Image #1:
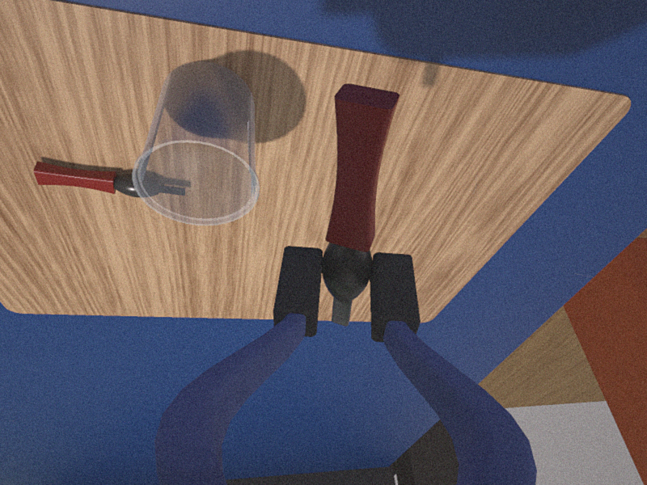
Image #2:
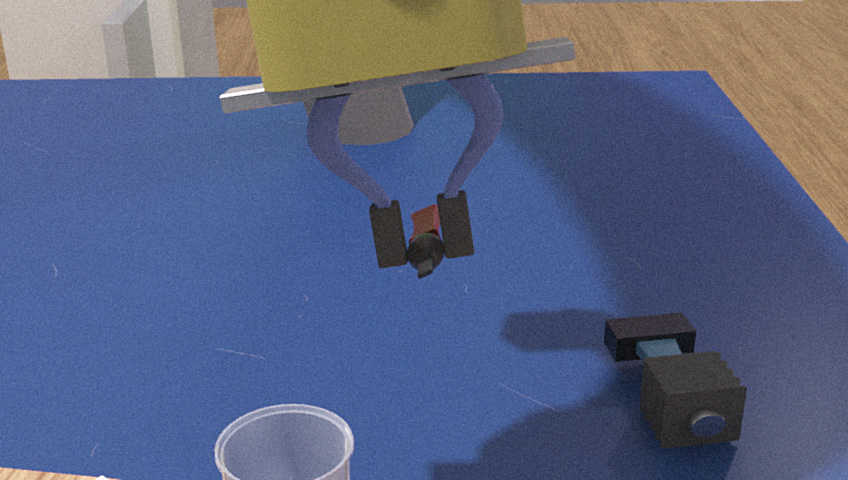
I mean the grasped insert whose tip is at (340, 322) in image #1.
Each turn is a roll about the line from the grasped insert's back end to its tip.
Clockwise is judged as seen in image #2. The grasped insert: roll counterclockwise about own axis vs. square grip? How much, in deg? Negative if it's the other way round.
16.1

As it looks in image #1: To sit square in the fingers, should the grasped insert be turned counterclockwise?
Yes

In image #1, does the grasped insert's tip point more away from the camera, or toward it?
Away

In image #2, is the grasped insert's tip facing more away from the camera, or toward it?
Toward

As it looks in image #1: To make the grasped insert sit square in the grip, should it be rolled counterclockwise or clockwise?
Counterclockwise
